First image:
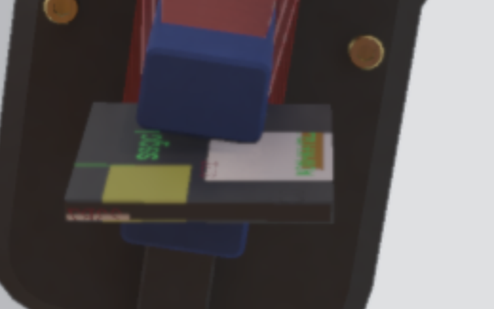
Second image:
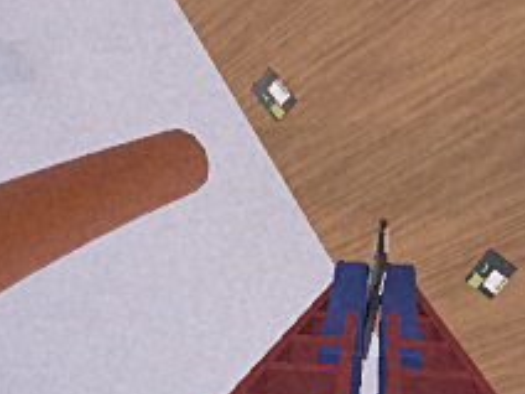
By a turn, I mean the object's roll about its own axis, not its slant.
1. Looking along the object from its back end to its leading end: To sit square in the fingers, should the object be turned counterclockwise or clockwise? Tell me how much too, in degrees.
Counterclockwise, 8°
